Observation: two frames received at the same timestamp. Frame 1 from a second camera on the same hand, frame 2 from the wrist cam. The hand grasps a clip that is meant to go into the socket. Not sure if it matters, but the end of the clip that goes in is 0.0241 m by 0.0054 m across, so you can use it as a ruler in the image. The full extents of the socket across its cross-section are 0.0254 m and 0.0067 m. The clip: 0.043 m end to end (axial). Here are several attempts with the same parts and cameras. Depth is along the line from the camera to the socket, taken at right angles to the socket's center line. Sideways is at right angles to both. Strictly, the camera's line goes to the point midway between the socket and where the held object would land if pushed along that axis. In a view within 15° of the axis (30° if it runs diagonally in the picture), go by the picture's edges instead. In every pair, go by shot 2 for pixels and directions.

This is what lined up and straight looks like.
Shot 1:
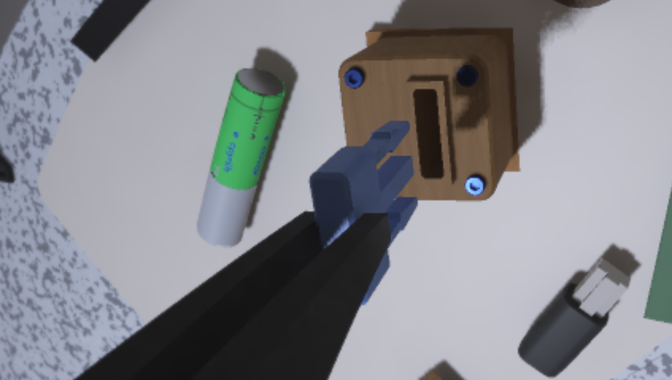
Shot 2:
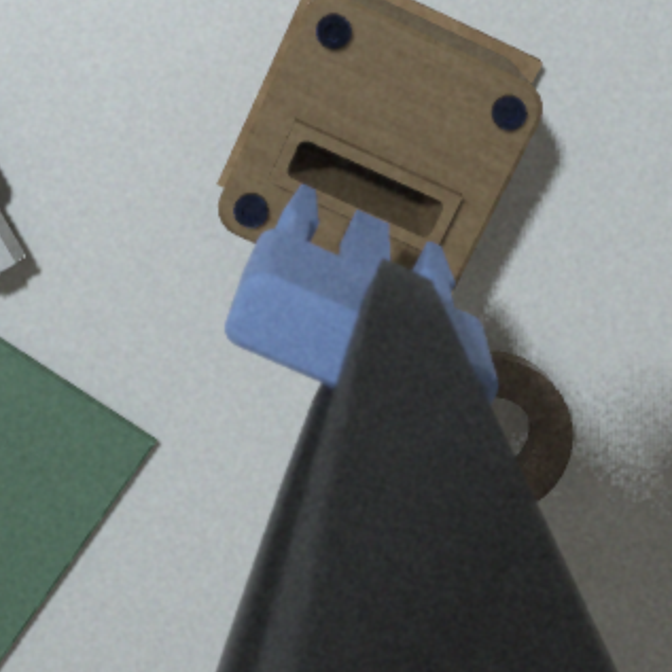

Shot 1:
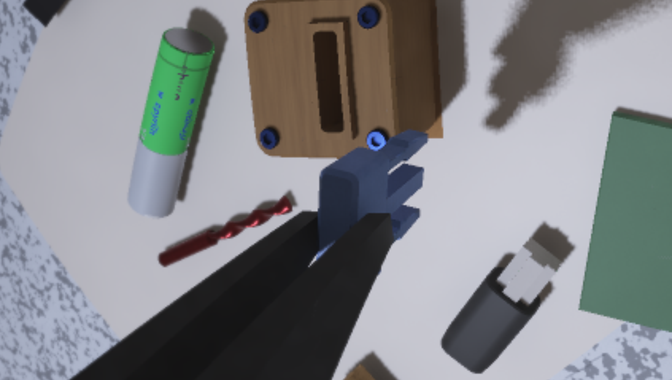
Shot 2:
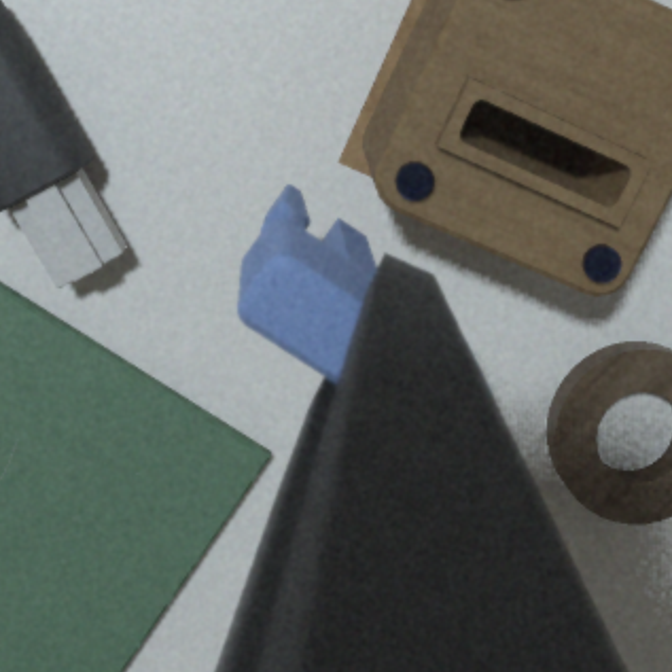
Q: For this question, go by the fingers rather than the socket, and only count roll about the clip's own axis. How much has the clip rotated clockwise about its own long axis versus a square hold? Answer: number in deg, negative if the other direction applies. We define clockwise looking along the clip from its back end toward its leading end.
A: 11.1
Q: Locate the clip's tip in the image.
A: (341,241)
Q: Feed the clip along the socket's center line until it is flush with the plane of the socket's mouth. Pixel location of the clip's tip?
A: (340,234)
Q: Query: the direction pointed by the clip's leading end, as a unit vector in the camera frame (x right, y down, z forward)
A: [-0.09, -0.17, 0.98]

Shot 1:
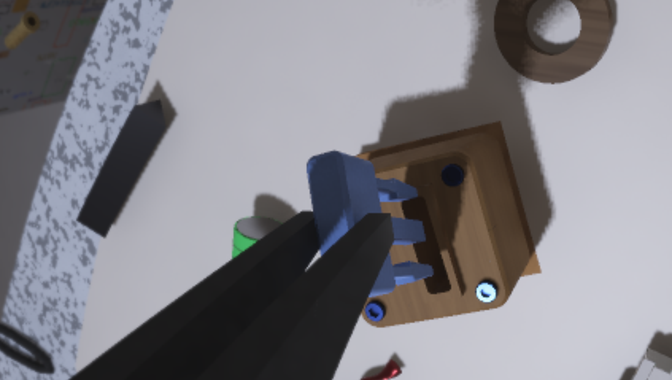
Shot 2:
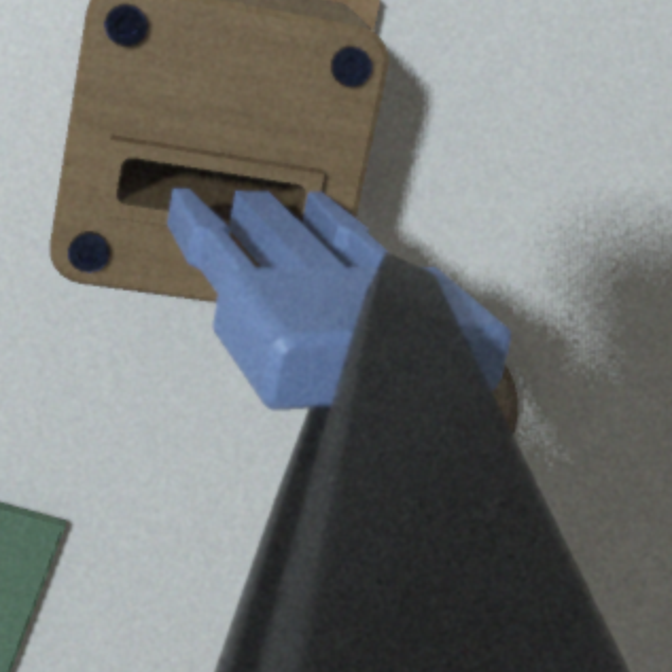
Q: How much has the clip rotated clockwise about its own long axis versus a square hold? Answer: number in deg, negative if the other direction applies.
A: -13.6
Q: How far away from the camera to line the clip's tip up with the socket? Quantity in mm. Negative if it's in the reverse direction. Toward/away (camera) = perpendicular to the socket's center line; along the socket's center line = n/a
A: -1
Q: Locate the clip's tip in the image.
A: (247,209)
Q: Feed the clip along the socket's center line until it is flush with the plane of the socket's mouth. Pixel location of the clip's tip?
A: (246,199)
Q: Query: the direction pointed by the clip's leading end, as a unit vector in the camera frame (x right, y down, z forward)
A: [-0.44, -0.31, 0.84]

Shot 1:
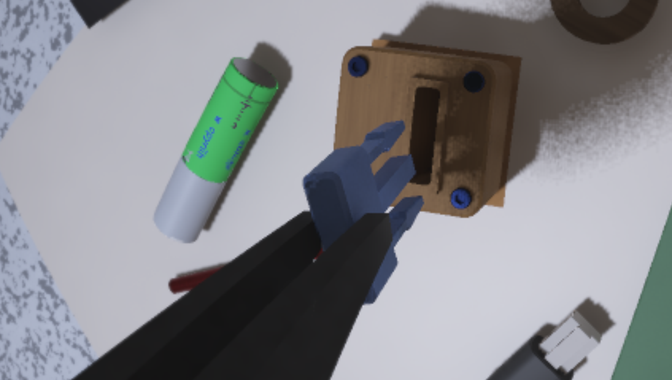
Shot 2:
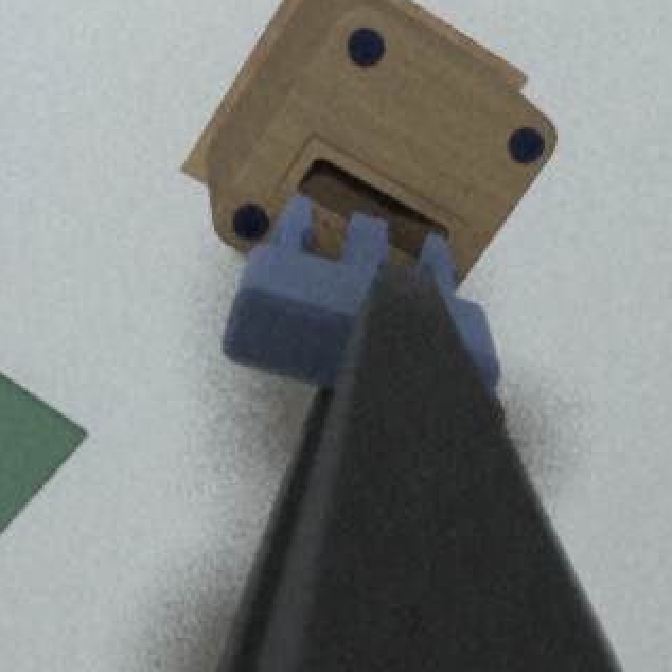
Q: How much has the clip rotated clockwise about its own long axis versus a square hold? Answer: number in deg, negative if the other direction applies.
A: -8.1
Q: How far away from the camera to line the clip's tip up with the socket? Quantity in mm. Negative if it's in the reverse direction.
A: 5
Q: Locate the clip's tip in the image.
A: (364,233)
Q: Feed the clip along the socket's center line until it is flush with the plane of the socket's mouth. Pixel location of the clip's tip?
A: (346,194)
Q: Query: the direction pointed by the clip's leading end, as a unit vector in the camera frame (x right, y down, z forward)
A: [0.00, -0.20, 0.98]
